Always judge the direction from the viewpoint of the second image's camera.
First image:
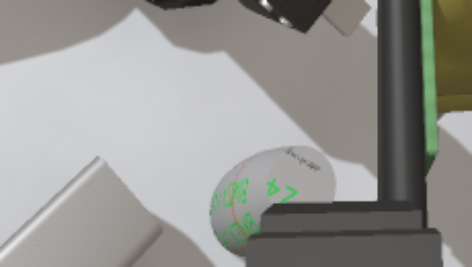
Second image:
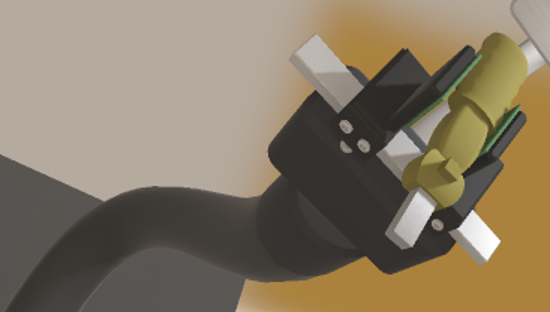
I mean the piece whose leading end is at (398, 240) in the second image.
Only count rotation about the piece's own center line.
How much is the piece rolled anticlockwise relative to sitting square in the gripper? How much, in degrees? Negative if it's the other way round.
-5
